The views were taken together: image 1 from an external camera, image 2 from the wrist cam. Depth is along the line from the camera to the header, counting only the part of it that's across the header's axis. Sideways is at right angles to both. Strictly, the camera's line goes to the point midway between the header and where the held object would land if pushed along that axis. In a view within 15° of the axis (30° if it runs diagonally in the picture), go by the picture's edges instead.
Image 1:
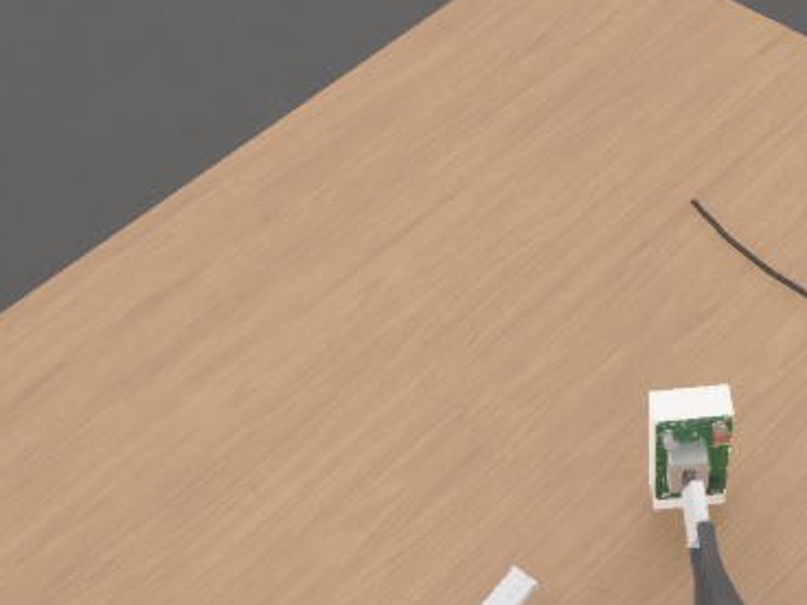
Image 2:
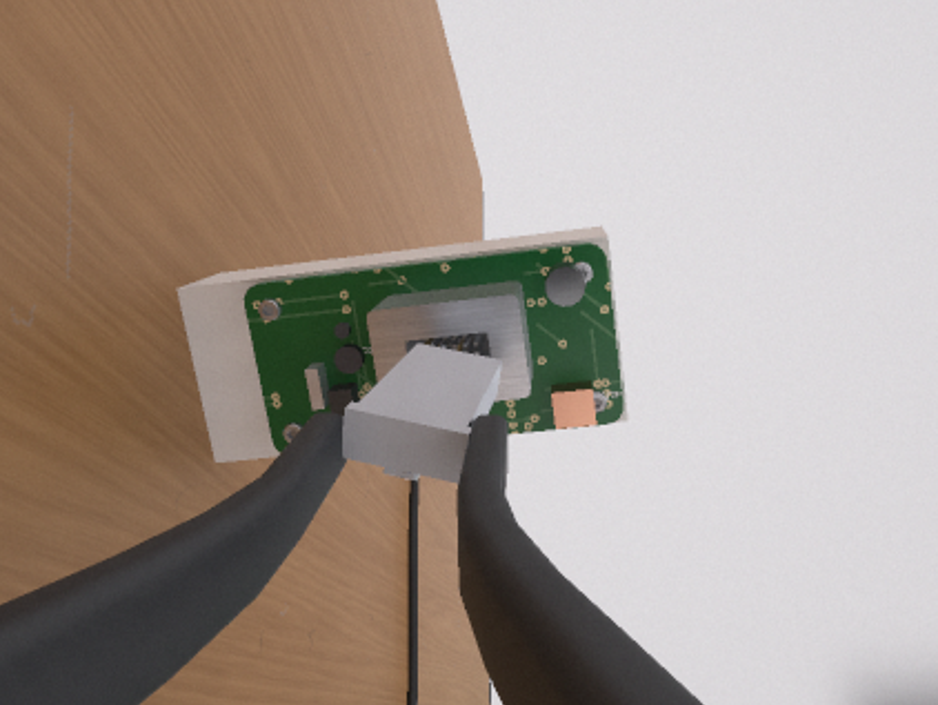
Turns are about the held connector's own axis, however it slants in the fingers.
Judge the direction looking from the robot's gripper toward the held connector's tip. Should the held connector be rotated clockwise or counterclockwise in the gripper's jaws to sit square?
counterclockwise
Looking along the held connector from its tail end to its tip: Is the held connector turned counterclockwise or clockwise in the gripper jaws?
clockwise
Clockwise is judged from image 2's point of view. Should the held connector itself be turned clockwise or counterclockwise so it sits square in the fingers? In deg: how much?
counterclockwise, 8.5 degrees
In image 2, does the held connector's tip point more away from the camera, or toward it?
away
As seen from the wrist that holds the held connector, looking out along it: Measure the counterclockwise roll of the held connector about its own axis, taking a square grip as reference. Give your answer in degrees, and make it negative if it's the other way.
-8.5
